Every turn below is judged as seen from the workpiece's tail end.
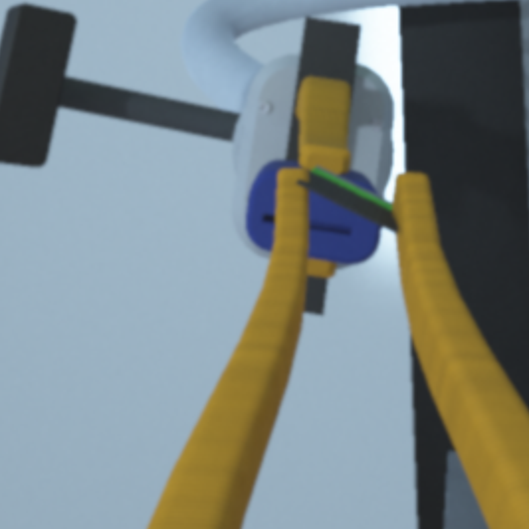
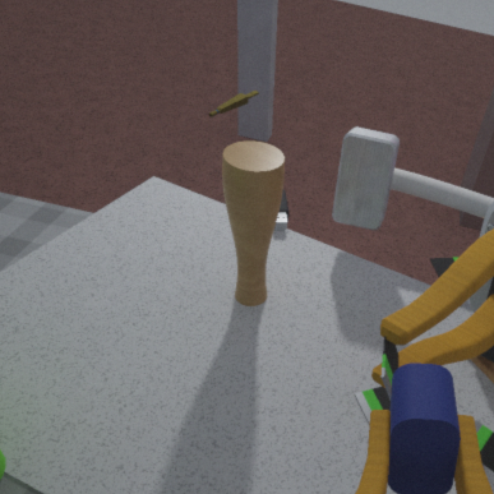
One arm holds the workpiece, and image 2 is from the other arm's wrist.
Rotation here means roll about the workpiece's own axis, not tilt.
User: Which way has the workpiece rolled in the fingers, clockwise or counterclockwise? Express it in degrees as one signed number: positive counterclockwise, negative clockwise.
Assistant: -23
